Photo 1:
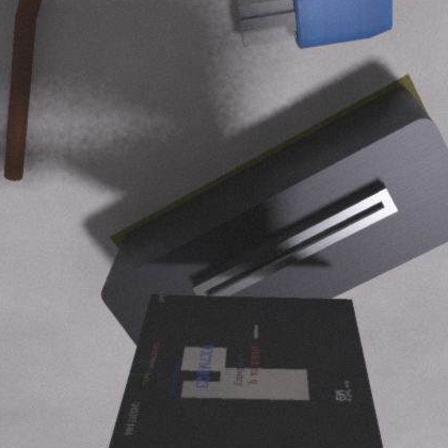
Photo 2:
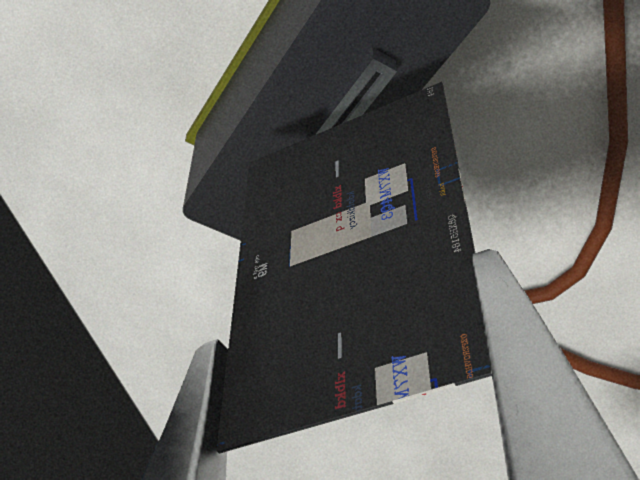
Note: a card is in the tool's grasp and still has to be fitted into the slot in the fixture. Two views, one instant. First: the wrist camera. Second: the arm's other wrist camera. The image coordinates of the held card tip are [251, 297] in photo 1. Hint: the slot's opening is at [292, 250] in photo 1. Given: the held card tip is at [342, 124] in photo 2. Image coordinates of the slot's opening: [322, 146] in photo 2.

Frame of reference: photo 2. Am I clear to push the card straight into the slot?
No. Turn the card 31 degrees counterclockwise, as seen from its back end. Shift the card 5.3 mm left and 13.9 mm farther from the camera. Then push it straight in.
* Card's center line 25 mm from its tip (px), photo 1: [249, 349]
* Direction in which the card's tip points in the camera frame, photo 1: [0.01, -0.43, 0.90]
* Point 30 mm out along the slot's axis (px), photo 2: [321, 222]
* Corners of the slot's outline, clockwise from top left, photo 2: [374, 75], [378, 77], [277, 207], [273, 205]
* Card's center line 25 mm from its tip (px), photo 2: [343, 188]
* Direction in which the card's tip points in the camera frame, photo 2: [0.01, -0.69, 0.72]
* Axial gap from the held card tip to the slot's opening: 9.0 mm
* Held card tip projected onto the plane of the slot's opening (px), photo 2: [341, 103]
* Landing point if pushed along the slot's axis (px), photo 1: [251, 282]
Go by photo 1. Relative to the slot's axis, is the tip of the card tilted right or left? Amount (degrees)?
0 degrees
